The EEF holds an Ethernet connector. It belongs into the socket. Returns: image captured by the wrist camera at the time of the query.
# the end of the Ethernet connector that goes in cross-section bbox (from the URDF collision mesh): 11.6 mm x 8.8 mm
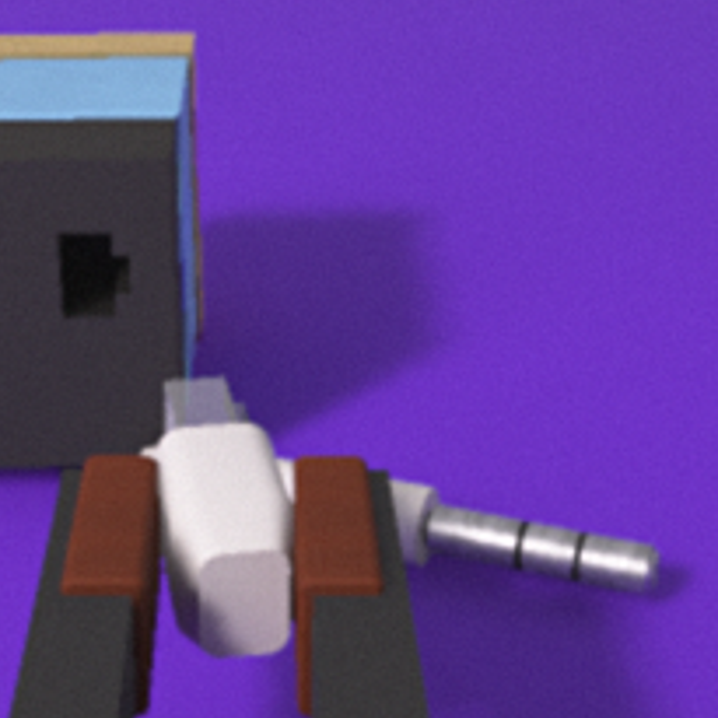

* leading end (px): x=194, y=423
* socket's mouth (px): x=86, y=275
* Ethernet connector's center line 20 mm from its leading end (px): x=219, y=515
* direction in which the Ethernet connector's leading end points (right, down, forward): [-0.16, -0.41, 0.90]
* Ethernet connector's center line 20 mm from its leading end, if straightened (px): x=188, y=511
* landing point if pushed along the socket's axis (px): x=204, y=287
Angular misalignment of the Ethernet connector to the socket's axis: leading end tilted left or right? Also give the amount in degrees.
9° left
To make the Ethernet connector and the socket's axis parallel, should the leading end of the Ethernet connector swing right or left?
right
